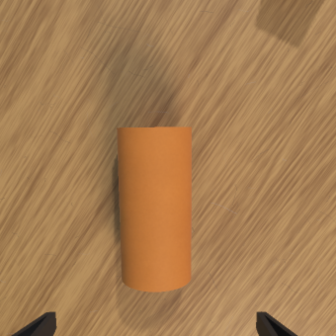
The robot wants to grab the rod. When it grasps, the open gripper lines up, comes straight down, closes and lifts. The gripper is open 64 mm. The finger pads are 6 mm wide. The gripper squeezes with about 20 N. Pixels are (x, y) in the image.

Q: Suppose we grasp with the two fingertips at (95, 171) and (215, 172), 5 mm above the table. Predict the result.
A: It's held firmly, and lifts cleanly.
